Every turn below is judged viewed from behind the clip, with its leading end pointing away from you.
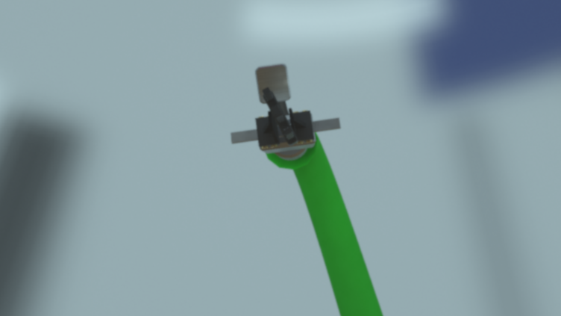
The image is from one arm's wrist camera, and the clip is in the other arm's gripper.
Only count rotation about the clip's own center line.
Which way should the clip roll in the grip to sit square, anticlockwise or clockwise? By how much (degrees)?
anticlockwise, 20 degrees
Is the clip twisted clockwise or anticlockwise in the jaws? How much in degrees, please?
clockwise, 20 degrees
